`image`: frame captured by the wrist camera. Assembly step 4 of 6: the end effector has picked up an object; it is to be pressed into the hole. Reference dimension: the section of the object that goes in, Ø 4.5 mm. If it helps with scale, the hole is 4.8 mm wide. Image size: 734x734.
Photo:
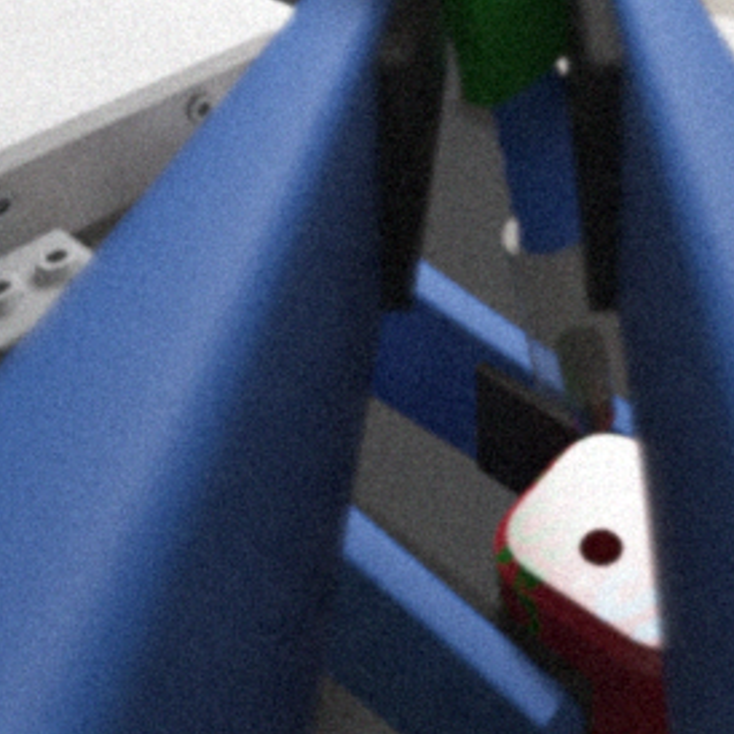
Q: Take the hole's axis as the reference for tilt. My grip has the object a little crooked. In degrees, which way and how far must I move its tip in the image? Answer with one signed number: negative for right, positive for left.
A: 7°
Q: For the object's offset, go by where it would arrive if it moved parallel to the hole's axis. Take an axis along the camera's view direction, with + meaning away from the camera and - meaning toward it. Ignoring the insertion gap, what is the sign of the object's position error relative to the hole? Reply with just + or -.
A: -
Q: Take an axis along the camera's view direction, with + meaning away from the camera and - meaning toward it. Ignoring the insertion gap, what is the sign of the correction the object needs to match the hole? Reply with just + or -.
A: +
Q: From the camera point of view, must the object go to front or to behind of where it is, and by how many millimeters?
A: To behind, 4 mm
